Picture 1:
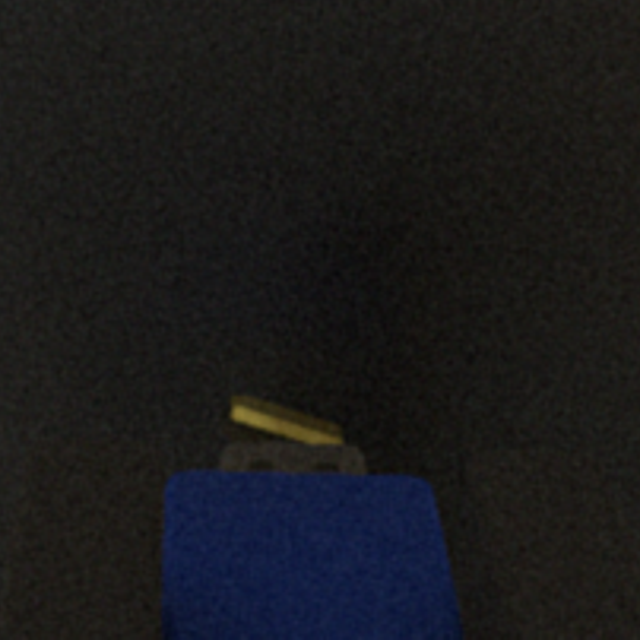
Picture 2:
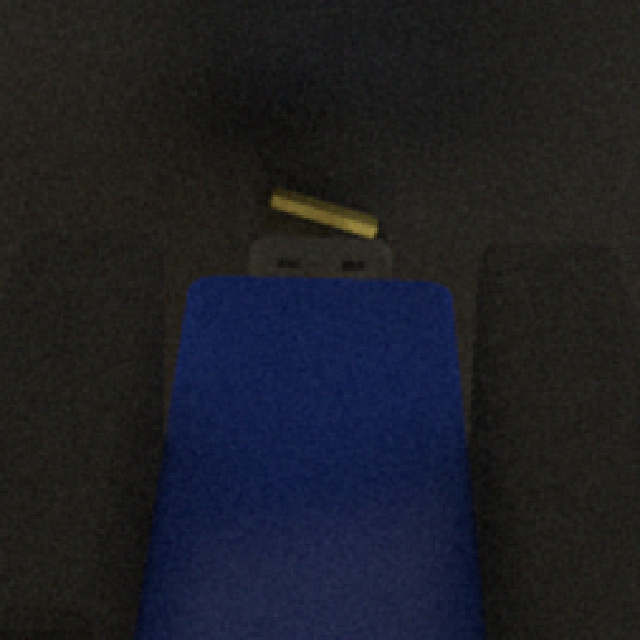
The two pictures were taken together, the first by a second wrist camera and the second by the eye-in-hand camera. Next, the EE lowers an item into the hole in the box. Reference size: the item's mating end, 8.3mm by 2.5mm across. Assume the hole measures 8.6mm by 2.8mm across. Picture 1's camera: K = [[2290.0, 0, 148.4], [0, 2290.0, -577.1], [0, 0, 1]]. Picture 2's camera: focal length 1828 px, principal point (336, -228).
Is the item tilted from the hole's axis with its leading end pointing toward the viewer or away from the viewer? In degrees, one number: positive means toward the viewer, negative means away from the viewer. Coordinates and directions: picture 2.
-1
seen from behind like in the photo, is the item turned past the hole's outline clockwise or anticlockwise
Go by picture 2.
anticlockwise
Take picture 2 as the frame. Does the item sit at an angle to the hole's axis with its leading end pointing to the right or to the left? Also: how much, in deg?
left, 1°
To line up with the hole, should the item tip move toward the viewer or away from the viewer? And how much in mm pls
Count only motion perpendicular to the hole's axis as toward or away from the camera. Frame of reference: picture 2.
away, 0.1 mm
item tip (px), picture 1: (292, 462)
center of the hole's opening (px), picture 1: (288, 434)
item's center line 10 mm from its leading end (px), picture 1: (300, 547)
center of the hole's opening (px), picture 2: (323, 223)
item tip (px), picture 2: (321, 254)
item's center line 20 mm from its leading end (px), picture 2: (315, 467)
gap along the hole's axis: 3.6 mm
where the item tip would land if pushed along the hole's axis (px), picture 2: (323, 222)
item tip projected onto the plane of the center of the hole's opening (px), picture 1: (288, 436)
